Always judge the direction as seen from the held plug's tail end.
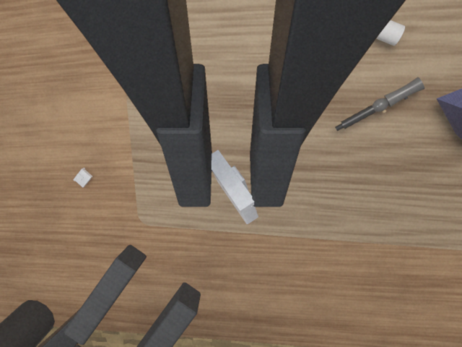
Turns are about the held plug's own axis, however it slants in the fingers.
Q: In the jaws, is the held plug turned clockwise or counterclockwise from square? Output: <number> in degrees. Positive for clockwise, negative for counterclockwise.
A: -32
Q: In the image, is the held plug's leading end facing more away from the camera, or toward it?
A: Away
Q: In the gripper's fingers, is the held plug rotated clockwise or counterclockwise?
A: Counterclockwise
